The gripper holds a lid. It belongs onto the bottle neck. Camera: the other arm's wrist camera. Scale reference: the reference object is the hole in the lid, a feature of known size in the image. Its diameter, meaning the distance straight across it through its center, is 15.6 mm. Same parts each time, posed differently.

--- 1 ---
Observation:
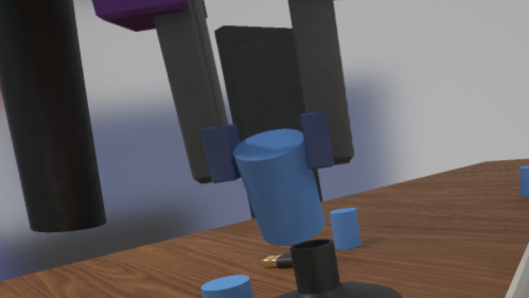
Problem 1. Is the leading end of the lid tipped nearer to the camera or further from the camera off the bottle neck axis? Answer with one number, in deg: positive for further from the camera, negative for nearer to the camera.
21
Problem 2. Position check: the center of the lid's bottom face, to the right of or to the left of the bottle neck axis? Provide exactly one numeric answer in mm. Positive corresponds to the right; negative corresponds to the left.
-4.6
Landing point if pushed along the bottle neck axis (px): (296, 246)

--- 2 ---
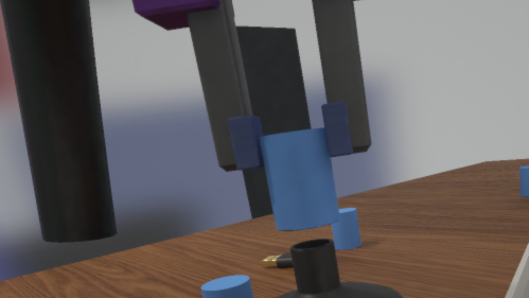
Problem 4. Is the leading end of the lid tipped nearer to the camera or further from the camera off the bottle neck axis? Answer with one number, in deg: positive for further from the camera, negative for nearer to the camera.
0
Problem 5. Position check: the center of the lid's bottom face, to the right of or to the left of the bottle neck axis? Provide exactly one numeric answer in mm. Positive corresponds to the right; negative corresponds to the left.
0.0
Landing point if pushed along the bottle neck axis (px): (311, 244)

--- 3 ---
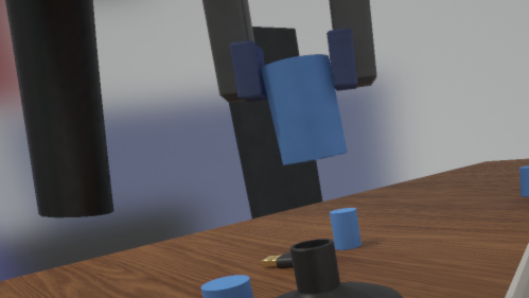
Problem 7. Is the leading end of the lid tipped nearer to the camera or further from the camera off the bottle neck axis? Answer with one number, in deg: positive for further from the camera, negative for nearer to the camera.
-1
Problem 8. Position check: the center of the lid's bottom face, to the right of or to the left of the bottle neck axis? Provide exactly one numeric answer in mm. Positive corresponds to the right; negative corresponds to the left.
5.3
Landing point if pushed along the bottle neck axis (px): (328, 240)

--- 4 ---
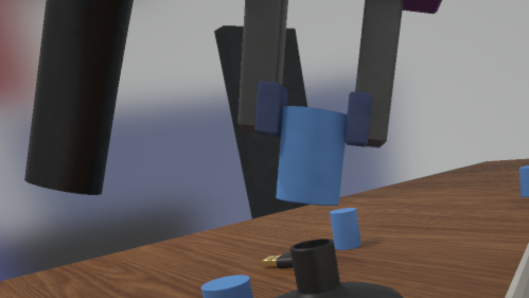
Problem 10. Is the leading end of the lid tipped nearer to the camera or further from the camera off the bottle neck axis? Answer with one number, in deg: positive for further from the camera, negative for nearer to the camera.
-2
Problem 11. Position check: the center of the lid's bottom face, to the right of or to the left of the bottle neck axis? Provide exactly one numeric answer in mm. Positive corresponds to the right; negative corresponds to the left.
0.9
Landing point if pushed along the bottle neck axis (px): (314, 240)

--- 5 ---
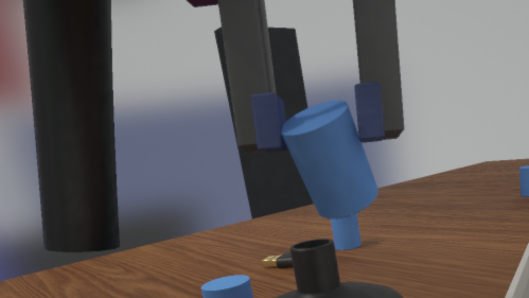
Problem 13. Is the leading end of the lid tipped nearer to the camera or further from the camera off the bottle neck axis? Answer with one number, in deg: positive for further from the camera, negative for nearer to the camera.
20
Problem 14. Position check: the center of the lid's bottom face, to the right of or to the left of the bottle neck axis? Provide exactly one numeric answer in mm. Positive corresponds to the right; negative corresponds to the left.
12.9
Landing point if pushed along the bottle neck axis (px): (353, 237)

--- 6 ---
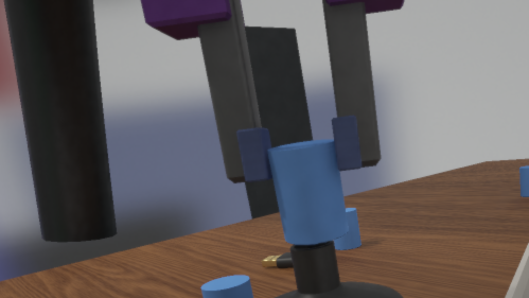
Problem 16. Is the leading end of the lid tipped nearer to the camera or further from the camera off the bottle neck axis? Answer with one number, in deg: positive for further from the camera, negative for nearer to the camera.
5
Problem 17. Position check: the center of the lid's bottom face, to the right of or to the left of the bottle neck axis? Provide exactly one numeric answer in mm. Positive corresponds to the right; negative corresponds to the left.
2.0
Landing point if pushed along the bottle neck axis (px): (318, 243)

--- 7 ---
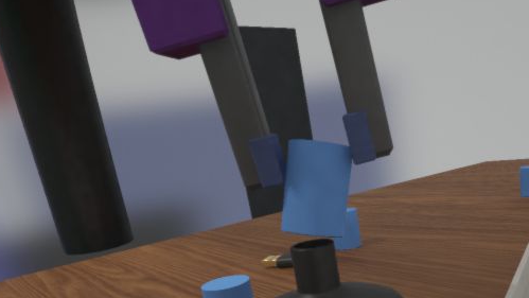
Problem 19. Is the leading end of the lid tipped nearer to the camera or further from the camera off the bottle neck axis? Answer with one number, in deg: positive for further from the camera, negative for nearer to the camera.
-6
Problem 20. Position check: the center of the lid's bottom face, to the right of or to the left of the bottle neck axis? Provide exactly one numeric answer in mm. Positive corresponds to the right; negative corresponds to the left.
0.8
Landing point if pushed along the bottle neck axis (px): (314, 242)

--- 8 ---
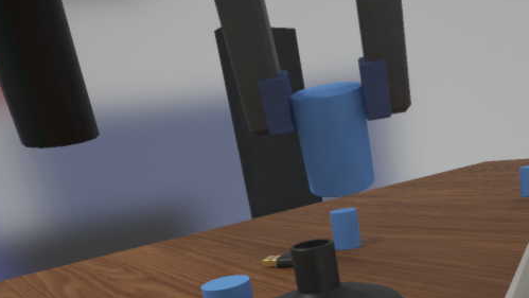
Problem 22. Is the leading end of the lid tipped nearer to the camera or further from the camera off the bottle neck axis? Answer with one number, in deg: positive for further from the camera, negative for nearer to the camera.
15
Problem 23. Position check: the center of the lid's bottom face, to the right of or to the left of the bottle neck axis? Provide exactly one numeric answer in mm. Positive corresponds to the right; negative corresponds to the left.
12.0
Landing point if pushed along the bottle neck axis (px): (350, 238)
